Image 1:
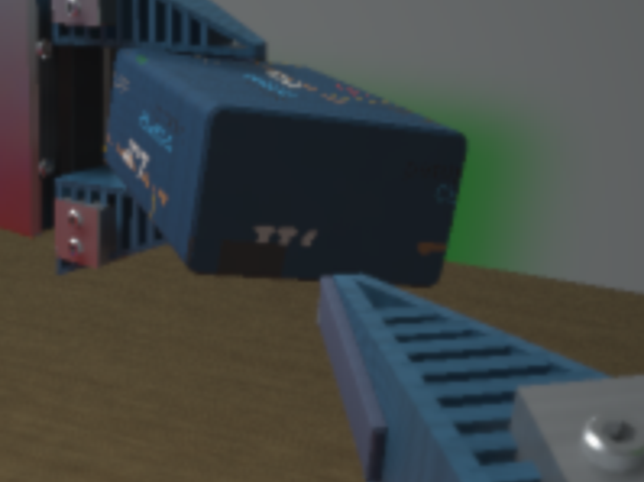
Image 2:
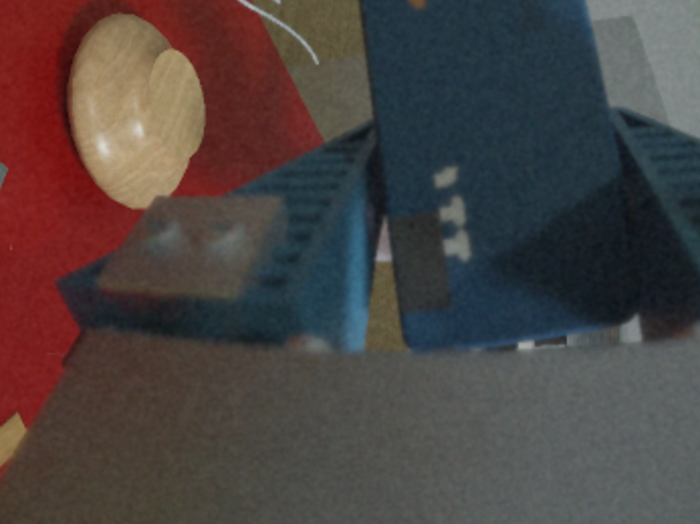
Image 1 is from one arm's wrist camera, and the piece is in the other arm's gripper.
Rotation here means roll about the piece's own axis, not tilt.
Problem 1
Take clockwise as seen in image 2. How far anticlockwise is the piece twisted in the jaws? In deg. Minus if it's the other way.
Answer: 6.6
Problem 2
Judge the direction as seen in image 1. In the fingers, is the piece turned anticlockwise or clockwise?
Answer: clockwise
